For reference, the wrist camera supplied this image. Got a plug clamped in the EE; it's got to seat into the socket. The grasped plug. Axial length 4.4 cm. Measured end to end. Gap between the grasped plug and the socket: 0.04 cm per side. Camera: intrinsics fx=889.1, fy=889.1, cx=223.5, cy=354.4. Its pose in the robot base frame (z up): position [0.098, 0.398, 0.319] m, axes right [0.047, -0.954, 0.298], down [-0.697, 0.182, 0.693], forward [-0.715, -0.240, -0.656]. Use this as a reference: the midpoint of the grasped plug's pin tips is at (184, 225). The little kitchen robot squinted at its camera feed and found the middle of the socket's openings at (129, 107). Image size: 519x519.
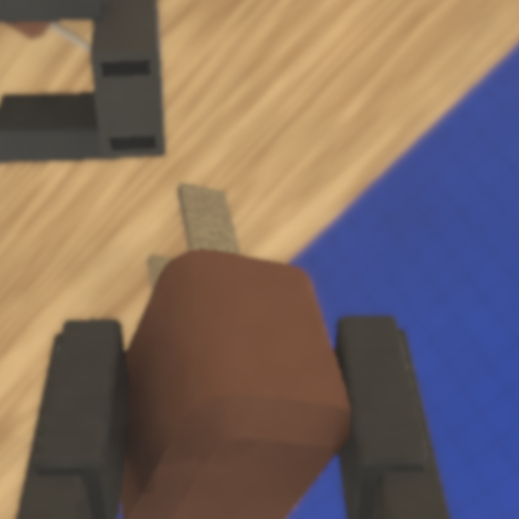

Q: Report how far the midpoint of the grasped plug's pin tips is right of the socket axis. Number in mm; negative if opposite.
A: 7.4

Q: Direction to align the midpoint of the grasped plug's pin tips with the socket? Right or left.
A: left

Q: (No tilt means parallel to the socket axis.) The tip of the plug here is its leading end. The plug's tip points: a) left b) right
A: a

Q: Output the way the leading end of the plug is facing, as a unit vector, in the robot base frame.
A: [0.06, -0.14, -0.99]

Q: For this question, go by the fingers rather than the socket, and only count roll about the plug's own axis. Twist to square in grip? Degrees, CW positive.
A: -22.3°

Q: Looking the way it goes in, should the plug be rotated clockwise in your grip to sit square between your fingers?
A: No

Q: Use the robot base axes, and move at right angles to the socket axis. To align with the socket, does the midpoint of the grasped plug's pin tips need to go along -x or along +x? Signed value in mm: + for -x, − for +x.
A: -2.3

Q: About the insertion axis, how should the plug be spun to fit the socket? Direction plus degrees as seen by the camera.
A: CCW 21.7°

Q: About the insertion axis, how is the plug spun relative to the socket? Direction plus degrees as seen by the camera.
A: CW 21.7°

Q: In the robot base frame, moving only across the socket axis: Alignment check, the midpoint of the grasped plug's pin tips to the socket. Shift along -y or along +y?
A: +y

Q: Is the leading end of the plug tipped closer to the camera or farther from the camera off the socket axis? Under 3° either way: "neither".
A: closer

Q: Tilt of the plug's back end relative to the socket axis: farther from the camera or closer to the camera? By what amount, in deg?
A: 4.1° farther

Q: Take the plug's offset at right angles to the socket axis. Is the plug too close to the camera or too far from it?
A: Too far

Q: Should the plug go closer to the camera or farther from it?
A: Closer

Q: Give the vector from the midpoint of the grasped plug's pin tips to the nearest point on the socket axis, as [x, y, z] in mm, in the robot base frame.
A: [2.3, 7.2, -1.8]
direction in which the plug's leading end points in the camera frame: [-0.16, -0.75, 0.64]
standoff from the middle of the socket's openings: 27.0 mm
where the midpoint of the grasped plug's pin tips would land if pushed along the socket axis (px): (178, 121)
